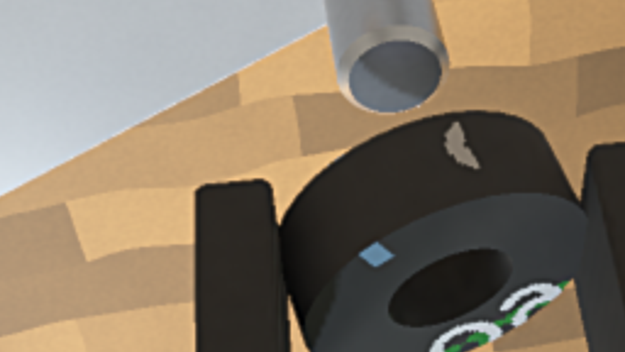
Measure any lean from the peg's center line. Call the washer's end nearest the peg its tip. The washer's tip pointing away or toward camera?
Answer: toward
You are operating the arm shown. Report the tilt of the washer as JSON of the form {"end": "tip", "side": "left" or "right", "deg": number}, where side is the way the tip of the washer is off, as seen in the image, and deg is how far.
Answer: {"end": "tip", "side": "left", "deg": 9}
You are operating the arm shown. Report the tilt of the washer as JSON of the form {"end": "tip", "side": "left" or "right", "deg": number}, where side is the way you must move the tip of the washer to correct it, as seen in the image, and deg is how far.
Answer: {"end": "tip", "side": "right", "deg": 9}
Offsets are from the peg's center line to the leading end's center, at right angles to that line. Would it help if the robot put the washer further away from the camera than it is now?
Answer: No
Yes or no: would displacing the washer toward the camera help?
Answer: Yes
